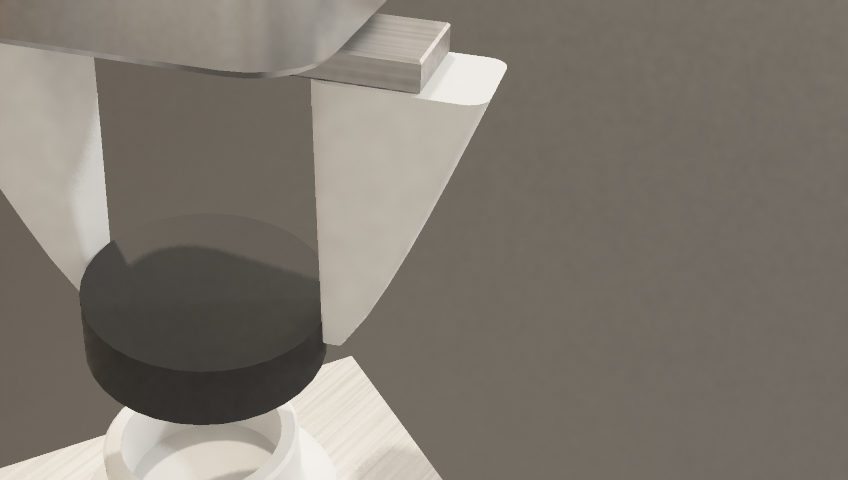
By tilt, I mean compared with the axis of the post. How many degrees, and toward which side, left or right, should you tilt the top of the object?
5 degrees, left
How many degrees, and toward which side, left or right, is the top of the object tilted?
5 degrees, right
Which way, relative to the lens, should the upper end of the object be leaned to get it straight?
Away from the lens
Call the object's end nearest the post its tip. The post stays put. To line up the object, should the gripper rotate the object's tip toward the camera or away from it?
Rotate the tip 5° toward the camera.
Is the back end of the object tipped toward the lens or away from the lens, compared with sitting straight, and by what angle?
Toward the lens, 5°
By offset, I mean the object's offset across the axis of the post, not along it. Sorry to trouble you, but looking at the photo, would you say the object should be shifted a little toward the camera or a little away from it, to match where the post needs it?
away
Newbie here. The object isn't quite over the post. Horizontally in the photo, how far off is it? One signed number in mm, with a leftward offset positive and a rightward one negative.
-4.3 mm
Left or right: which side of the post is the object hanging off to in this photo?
right
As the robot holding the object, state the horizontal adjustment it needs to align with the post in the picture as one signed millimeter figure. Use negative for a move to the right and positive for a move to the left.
+4.3 mm
